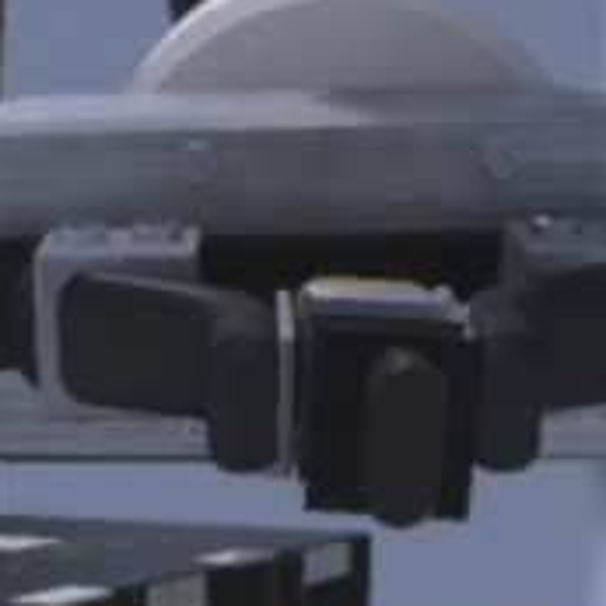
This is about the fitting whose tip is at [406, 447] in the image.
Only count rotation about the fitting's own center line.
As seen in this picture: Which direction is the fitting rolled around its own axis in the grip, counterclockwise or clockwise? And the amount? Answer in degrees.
Clockwise, 4°
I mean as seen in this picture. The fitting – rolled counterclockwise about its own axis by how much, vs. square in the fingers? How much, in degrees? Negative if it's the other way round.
-4
